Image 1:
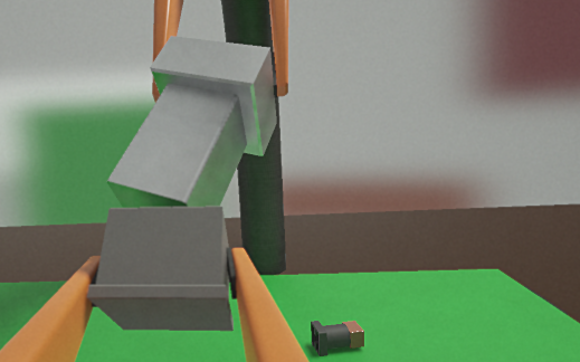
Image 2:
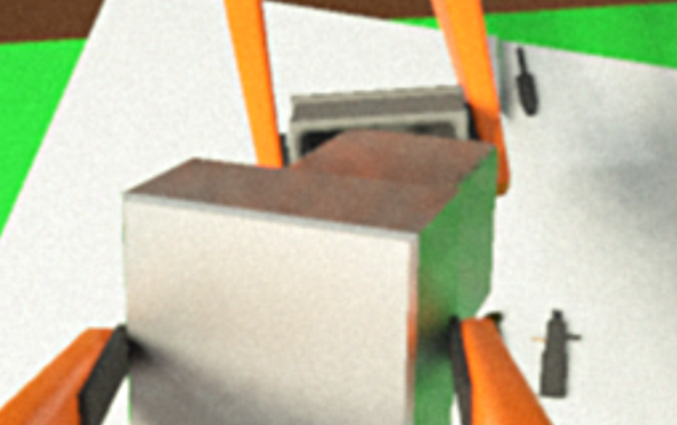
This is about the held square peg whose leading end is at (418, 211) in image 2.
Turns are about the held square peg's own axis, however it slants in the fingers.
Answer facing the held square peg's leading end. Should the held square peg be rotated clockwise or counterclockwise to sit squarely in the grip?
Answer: Clockwise
